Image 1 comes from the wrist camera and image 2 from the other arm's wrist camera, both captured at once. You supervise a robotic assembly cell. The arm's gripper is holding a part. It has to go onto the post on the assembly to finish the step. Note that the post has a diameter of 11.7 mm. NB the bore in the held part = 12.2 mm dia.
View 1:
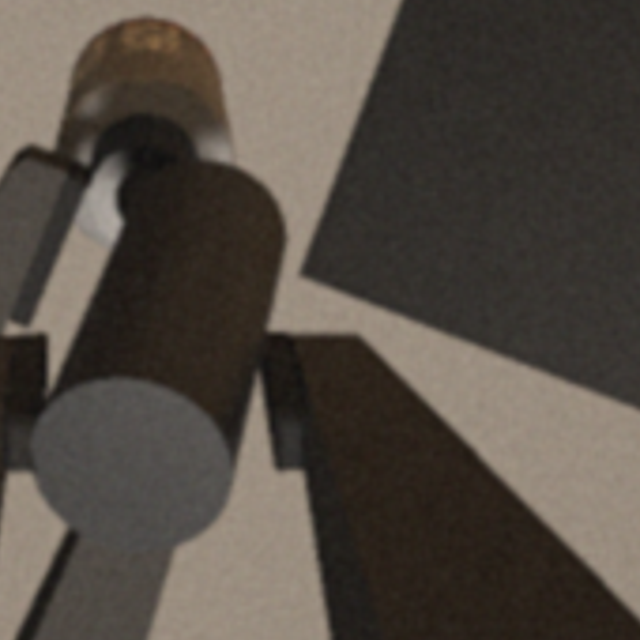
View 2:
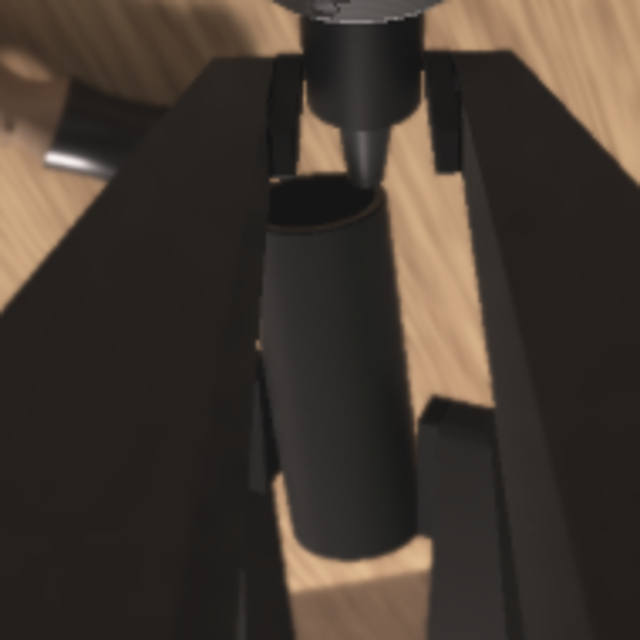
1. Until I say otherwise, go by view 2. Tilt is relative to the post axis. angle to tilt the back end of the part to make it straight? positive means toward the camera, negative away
-13.9°
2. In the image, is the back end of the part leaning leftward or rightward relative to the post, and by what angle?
Rightward, 4.7°
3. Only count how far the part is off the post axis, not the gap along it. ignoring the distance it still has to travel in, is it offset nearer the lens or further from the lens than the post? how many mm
further from the lens, 2.4 mm
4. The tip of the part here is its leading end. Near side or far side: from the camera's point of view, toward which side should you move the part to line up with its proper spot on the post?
Near side
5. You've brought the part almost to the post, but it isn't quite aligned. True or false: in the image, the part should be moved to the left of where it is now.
False
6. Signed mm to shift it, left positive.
-5.2 mm
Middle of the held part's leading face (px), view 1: [206, 232]
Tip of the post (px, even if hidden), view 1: [143, 221]
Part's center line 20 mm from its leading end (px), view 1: [171, 340]
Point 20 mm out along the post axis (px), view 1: [142, 283]
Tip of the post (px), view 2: [366, 176]
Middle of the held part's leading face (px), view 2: [312, 200]
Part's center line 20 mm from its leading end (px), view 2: [337, 377]
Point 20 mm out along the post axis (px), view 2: [370, 333]
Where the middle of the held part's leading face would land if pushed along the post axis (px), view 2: [310, 164]
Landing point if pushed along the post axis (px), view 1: [205, 220]
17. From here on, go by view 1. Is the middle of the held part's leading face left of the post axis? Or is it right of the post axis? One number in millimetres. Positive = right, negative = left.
5.7
